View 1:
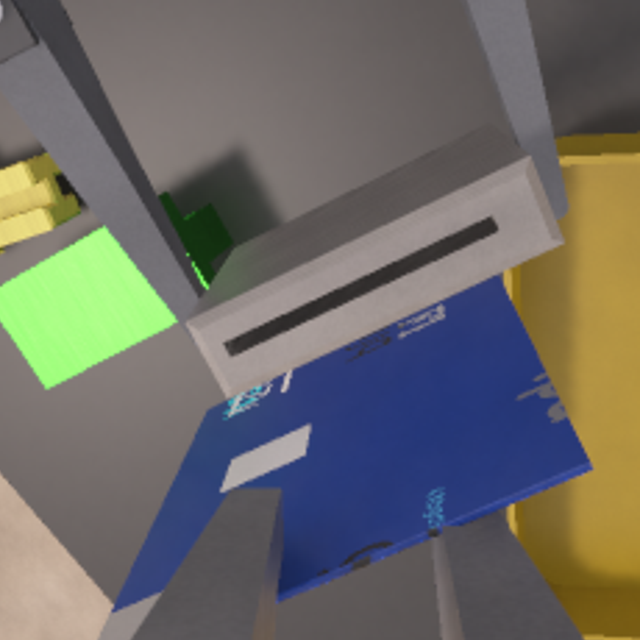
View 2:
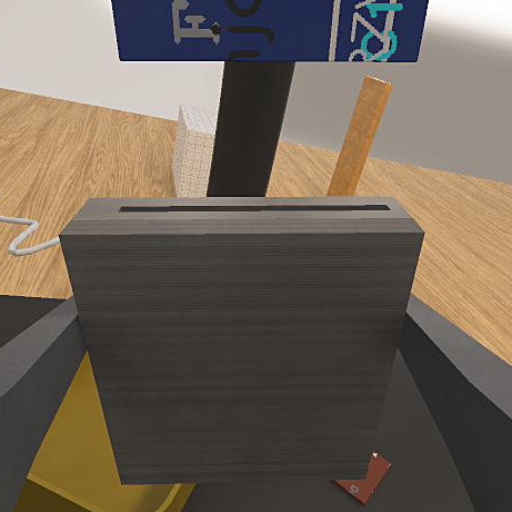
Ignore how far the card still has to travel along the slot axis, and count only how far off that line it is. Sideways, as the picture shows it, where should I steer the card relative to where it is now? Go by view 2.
Further left
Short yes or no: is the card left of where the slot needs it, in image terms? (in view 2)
No
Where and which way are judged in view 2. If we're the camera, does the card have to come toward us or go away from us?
toward us
